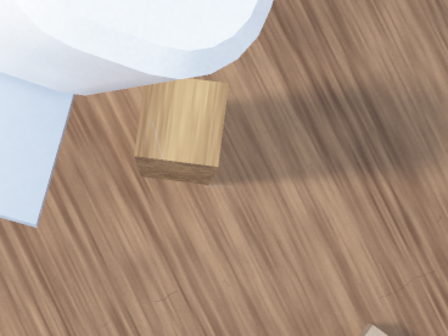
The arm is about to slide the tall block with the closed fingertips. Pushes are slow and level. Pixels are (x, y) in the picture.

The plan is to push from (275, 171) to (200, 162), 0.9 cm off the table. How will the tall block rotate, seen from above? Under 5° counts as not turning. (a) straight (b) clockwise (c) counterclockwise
b
